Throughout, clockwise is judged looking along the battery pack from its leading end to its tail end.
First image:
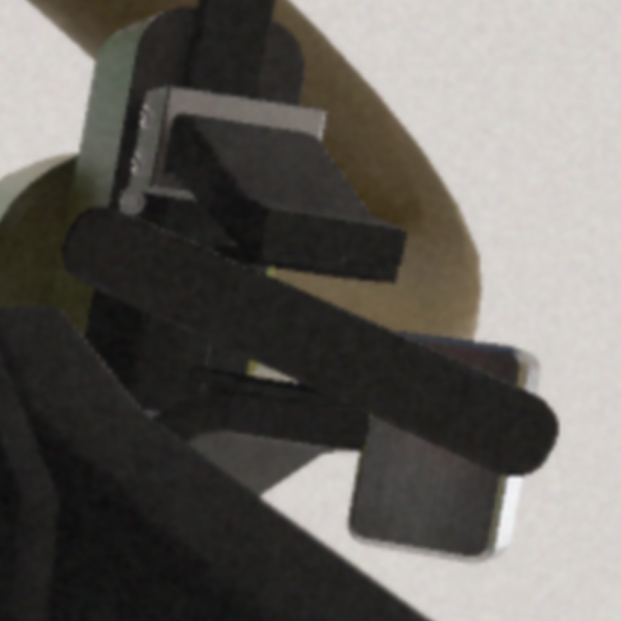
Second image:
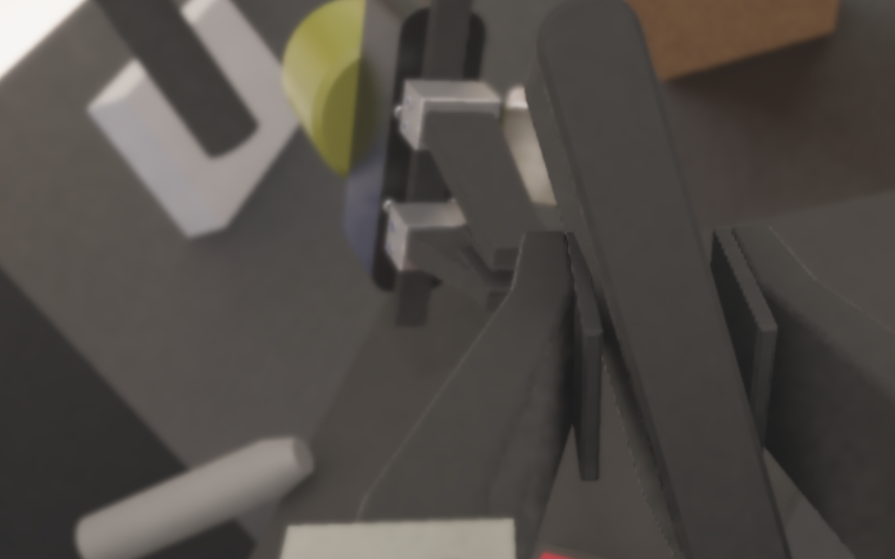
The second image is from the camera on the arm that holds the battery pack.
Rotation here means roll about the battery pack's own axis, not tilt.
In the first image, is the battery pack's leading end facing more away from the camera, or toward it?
toward
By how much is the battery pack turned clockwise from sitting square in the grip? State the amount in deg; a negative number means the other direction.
+16
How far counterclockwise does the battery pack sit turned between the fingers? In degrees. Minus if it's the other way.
-16
